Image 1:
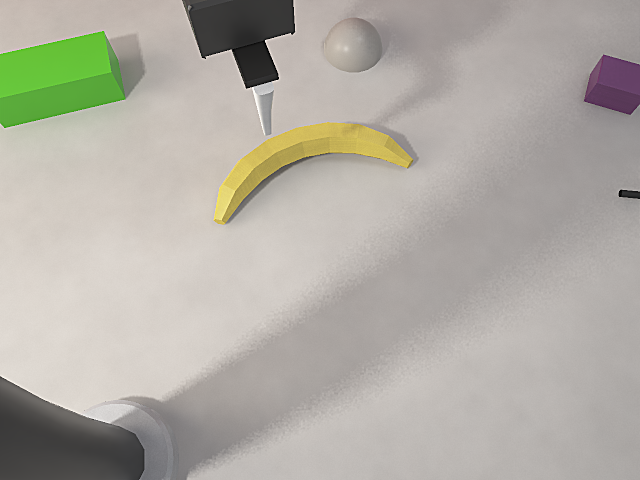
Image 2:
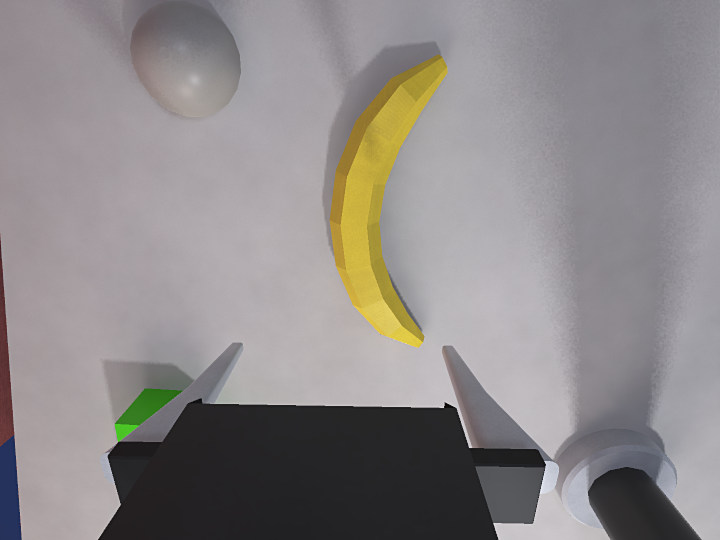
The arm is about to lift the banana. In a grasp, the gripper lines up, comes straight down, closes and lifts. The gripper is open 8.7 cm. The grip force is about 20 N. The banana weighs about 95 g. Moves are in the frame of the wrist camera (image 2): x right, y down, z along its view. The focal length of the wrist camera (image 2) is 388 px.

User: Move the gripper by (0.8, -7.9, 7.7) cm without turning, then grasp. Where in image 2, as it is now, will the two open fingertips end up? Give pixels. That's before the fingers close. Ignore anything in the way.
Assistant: (291, 198) and (428, 200)

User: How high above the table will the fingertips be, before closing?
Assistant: 0.8 cm

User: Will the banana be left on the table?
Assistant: No.

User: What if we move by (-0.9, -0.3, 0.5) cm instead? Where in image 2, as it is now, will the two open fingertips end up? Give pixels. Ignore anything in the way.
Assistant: (227, 337) and (420, 339)

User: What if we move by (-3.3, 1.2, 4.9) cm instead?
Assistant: (210, 350) and (364, 353)
